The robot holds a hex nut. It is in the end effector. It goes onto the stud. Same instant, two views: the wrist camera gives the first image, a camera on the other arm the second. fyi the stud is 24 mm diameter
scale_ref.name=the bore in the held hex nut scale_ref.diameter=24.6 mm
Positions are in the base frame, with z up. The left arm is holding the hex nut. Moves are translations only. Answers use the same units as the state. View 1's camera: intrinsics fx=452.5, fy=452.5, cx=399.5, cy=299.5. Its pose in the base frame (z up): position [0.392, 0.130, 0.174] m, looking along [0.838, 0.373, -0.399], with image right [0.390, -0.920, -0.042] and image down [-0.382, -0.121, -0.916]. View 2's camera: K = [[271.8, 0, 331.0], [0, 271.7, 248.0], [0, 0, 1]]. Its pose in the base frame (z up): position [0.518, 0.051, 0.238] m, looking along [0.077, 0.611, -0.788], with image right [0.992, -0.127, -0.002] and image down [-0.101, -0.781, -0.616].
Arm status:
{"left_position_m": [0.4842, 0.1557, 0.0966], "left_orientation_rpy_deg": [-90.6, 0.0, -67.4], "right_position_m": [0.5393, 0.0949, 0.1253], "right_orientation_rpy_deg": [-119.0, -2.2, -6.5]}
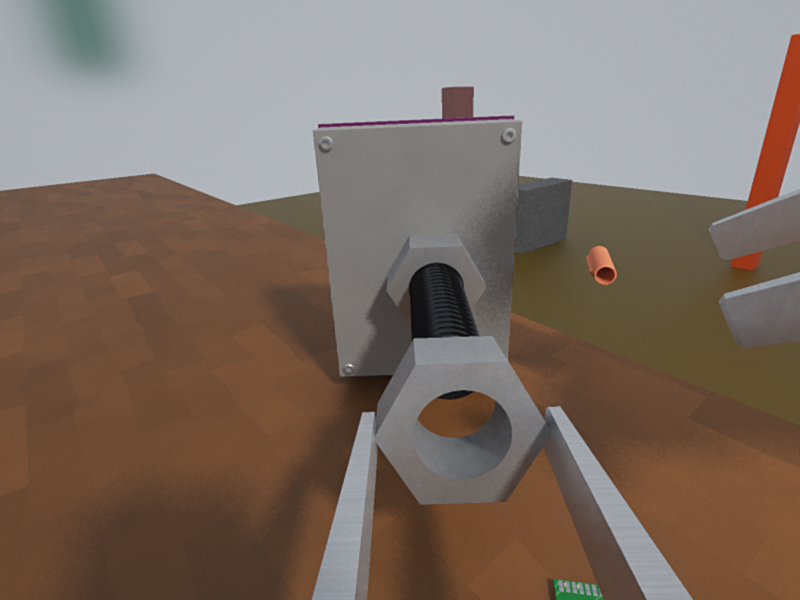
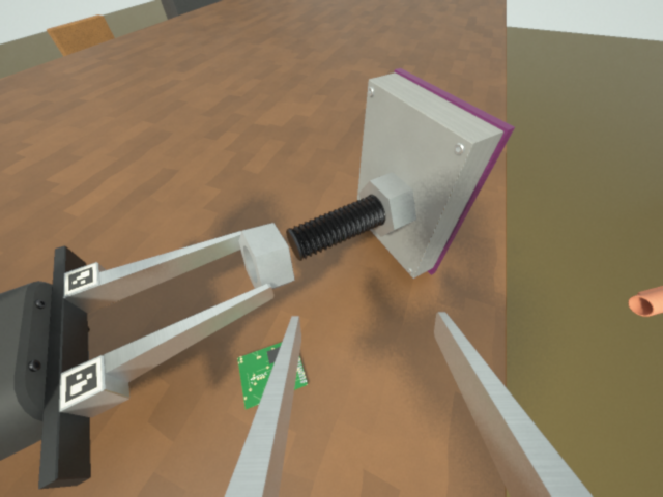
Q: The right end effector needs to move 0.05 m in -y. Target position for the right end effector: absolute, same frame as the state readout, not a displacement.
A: [0.5393, 0.0449, 0.1253]
